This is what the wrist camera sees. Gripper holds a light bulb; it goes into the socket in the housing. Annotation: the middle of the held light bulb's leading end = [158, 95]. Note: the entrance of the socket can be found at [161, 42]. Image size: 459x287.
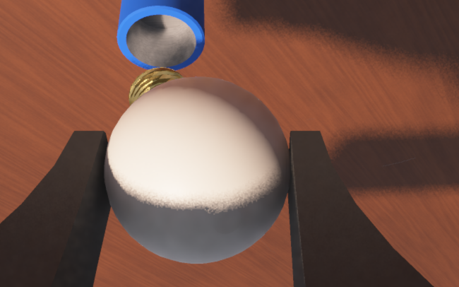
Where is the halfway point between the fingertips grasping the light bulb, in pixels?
[199, 156]

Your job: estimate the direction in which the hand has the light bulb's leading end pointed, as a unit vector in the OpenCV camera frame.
[-0.35, -0.42, 0.84]

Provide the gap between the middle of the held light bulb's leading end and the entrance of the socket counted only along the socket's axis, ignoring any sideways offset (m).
0.009 m

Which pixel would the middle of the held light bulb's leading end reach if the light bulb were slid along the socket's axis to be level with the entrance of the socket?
[160, 61]

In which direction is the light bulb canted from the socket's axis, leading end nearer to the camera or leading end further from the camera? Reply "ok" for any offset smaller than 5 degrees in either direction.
further

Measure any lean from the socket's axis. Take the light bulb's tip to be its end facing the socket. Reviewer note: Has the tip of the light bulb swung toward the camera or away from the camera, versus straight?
The tip has swung 23.7° away from the camera.

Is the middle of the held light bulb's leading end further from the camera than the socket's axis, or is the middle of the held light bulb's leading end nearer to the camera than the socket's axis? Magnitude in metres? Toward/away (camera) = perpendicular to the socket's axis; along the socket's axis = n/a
further, 0.005 m

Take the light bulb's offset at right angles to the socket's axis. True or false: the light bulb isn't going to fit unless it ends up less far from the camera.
True
